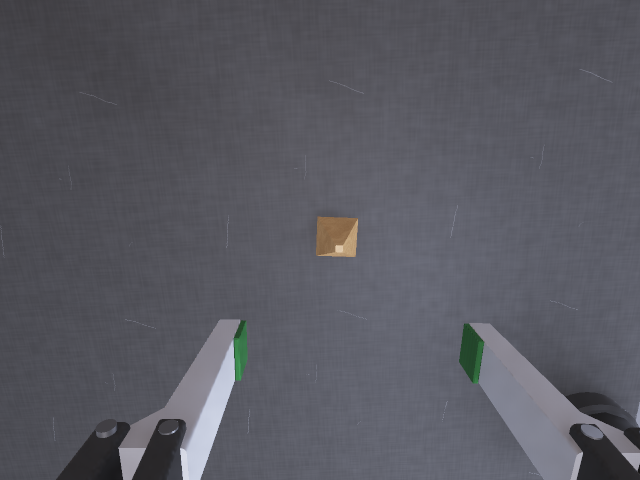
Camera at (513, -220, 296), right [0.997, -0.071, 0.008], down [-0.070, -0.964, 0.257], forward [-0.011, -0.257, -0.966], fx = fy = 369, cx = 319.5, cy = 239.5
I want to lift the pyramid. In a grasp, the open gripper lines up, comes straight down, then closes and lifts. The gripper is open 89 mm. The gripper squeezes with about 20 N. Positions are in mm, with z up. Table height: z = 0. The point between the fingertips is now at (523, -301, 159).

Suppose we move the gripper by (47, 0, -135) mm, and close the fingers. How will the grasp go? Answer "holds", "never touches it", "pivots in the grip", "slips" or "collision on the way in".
collision on the way in

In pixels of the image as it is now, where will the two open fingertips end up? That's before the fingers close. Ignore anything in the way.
(340, 243) and (456, 245)

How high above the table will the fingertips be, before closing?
24 mm

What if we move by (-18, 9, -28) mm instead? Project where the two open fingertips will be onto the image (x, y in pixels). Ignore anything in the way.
(218, 295) and (402, 298)

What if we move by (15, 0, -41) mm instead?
(290, 297) and (460, 299)
